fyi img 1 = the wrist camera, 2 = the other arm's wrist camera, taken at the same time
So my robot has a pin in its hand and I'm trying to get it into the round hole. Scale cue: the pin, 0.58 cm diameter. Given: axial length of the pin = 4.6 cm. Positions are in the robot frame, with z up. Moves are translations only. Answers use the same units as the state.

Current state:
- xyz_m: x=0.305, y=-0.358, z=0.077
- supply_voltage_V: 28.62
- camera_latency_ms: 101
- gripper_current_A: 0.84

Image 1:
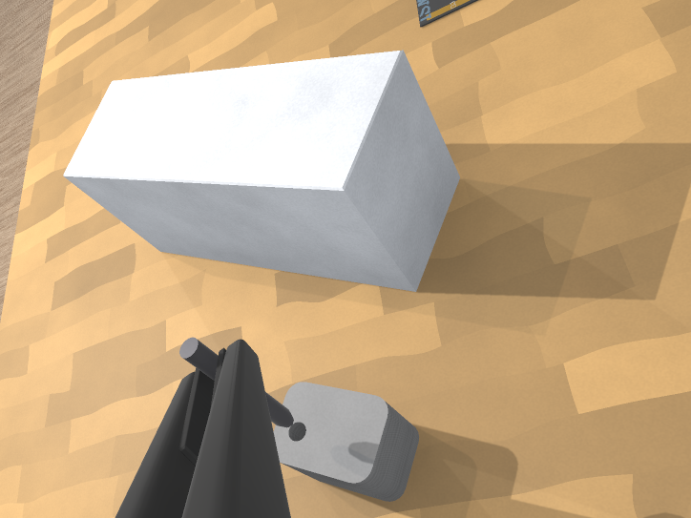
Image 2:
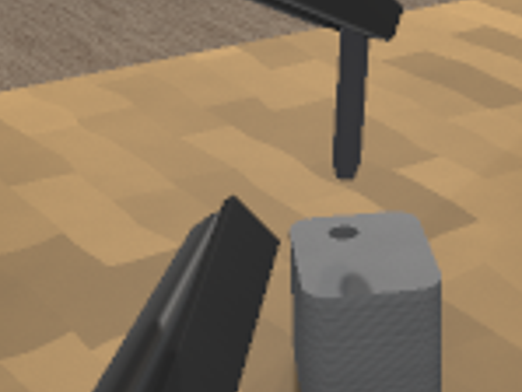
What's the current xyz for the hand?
x=0.305, y=-0.358, z=0.077

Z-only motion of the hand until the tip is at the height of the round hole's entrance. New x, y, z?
x=0.305, y=-0.358, z=0.062

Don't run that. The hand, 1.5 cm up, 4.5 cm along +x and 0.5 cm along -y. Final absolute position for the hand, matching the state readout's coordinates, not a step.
x=0.350, y=-0.363, z=0.092
